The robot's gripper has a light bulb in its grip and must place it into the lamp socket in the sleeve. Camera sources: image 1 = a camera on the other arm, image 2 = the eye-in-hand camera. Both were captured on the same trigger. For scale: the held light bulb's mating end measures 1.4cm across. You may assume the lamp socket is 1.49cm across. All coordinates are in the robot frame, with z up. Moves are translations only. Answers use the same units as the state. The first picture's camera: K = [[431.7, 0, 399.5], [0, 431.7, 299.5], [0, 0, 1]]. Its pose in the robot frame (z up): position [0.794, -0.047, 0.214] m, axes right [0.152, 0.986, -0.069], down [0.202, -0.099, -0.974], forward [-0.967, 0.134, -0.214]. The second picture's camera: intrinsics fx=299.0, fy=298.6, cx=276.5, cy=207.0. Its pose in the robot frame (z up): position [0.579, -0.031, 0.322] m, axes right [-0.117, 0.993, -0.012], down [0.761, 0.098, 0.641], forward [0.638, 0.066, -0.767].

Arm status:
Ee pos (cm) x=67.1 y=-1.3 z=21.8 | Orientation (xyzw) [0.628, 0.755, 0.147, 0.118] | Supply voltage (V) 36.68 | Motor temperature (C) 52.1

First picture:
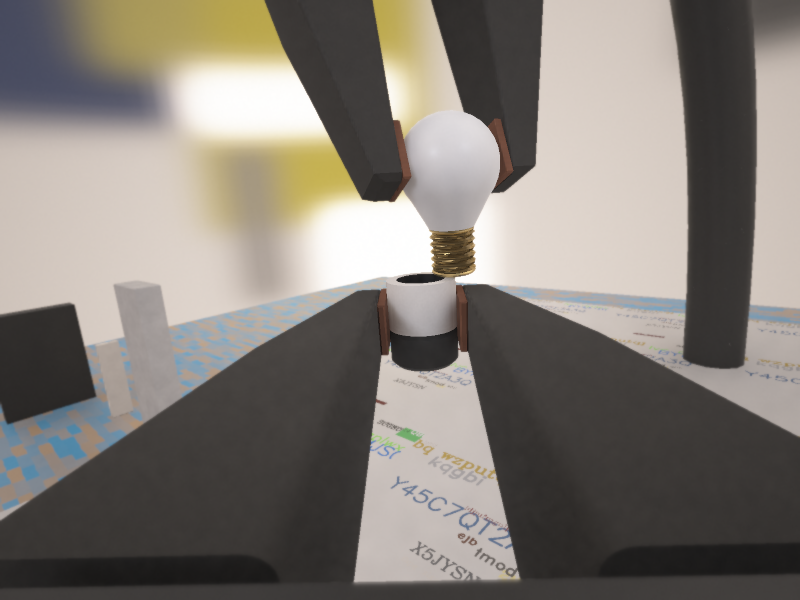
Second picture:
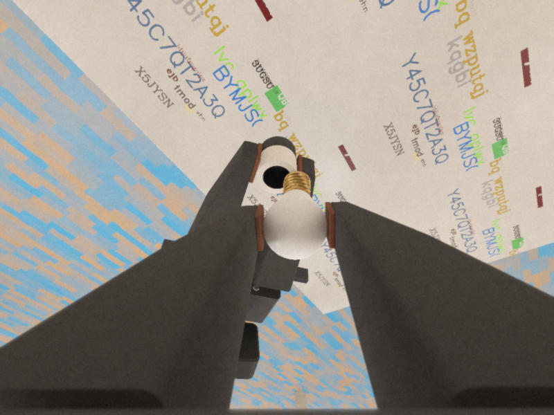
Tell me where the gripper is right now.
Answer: x=67.1 y=-1.3 z=21.8
